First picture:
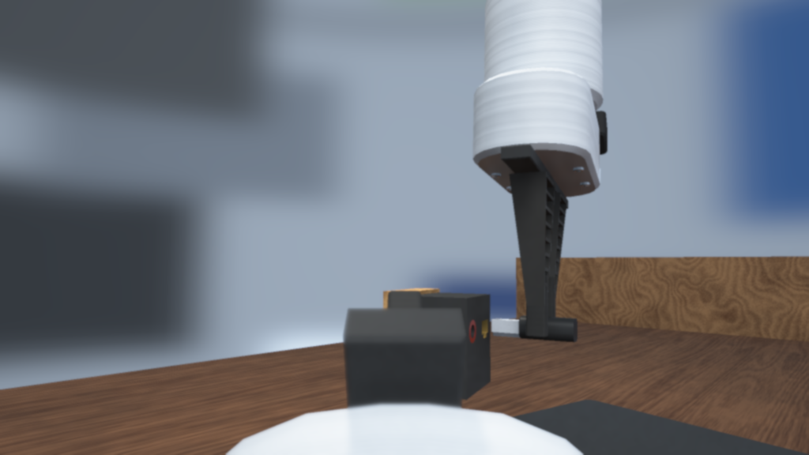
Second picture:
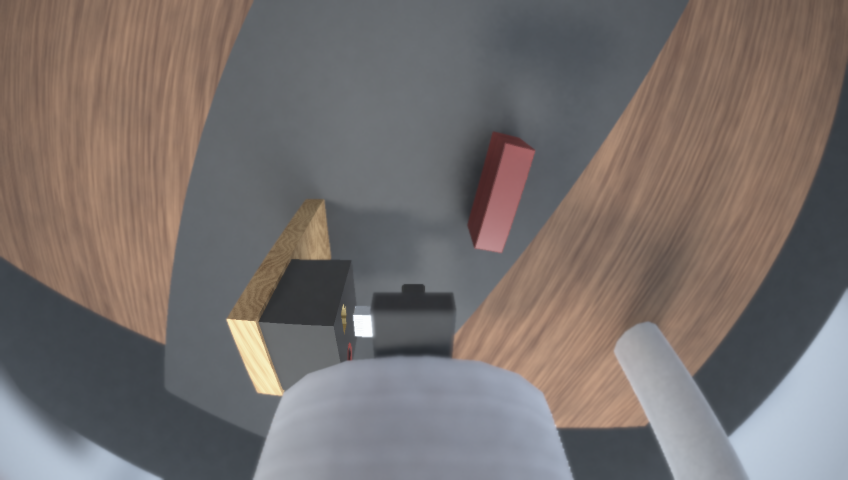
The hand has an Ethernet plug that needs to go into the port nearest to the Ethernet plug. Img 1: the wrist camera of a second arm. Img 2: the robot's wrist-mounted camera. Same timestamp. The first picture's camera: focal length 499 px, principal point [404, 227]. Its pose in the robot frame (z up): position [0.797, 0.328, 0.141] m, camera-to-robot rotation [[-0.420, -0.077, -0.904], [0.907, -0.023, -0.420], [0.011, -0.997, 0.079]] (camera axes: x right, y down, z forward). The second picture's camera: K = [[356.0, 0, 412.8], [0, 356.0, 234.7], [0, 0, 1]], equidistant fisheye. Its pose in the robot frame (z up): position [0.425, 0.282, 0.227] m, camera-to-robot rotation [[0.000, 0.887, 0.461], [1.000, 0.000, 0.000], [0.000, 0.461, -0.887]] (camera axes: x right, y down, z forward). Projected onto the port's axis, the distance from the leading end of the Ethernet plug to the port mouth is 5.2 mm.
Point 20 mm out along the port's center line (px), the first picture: [521, 329]
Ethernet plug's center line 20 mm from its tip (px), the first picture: [531, 327]
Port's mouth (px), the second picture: [343, 319]
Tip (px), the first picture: [494, 325]
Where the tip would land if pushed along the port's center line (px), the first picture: [484, 324]
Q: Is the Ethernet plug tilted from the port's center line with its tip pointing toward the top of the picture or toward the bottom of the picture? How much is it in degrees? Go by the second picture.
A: 1° up
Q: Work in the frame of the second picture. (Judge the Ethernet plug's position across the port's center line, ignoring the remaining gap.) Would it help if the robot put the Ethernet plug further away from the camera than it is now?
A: Yes
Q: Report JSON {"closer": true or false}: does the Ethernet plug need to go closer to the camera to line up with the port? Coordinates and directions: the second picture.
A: {"closer": false}
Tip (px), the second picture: [355, 320]
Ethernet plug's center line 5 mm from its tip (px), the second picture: [366, 321]
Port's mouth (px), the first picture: [484, 326]
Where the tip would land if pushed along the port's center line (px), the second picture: [343, 320]
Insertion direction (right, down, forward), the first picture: [-0.91, 0.02, 0.42]
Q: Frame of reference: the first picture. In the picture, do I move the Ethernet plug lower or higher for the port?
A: Move it lower in the picture.
